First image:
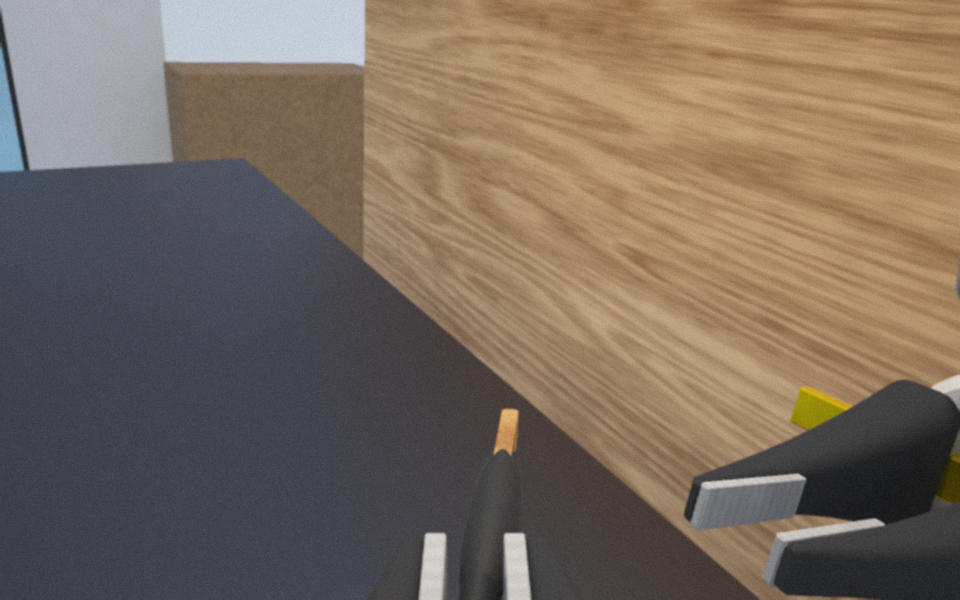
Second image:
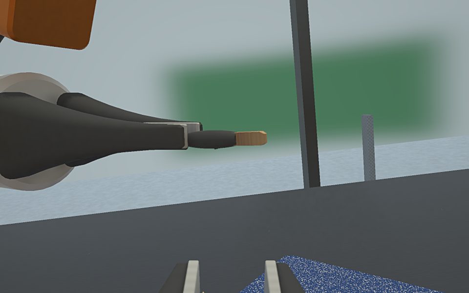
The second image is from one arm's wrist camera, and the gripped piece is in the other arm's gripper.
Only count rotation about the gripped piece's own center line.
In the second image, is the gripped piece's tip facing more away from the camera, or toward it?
Toward
